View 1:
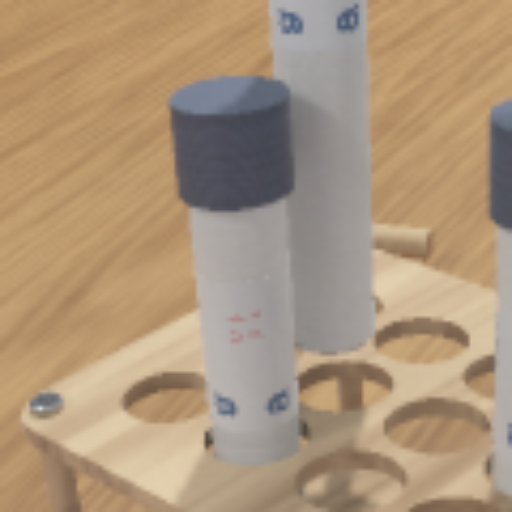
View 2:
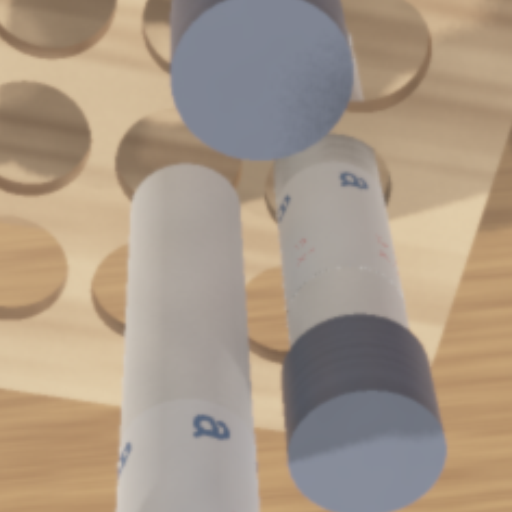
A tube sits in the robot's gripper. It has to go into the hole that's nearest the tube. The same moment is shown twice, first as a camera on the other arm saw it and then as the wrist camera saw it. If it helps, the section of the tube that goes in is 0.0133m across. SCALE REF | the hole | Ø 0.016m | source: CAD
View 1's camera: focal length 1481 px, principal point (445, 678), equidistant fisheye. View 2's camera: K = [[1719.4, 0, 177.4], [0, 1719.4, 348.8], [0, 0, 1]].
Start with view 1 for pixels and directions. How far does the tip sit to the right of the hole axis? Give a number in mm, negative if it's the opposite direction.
-1.3
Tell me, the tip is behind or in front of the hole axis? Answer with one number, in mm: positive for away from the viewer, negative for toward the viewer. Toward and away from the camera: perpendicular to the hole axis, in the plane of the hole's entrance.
-0.1
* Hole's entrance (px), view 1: (343, 385)
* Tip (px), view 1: (332, 336)
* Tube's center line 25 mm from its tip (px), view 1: (325, 188)
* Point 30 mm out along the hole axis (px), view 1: (335, 213)
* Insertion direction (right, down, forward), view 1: [0.00, 0.74, 0.67]
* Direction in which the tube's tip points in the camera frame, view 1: [0.00, 0.74, 0.67]
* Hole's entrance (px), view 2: (178, 165)
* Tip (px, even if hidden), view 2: (185, 208)
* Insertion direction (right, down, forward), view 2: [0.00, -0.56, 0.83]
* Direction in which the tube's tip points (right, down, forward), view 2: [0.00, -0.56, 0.83]
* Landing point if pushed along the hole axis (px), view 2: (185, 172)
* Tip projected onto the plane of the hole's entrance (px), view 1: (334, 386)
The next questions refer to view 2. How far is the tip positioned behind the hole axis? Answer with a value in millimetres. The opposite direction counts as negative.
1.0
